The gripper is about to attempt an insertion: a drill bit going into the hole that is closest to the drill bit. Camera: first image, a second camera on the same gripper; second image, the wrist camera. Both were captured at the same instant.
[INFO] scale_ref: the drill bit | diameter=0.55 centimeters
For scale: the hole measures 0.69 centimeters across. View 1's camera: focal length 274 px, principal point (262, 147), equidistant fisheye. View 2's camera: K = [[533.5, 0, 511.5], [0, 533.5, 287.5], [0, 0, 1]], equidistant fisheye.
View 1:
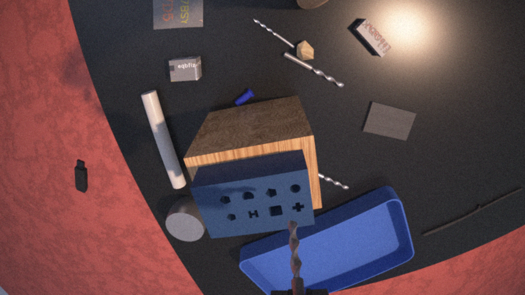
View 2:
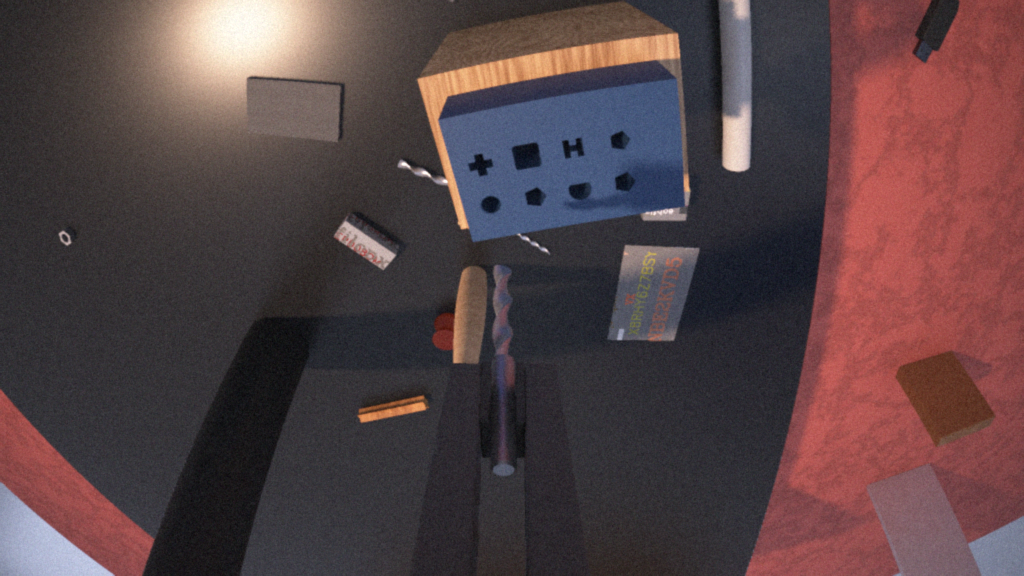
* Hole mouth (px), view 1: (295, 188)
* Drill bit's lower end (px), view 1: (292, 222)
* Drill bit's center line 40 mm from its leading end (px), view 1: (297, 281)
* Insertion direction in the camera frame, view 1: [0.01, -0.45, 0.90]
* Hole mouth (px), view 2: (491, 205)
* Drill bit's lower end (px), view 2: (502, 269)
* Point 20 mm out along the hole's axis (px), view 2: (488, 234)
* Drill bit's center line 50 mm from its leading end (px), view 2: (503, 394)
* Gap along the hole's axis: 0.036 m
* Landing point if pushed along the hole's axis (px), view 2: (504, 211)
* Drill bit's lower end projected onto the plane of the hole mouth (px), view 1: (288, 185)
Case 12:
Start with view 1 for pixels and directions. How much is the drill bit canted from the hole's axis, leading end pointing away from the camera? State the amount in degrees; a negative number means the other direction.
0
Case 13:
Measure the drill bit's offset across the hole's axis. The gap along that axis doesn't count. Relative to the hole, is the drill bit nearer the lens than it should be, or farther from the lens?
Nearer
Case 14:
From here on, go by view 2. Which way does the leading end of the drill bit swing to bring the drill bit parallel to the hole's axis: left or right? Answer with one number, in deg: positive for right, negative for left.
1
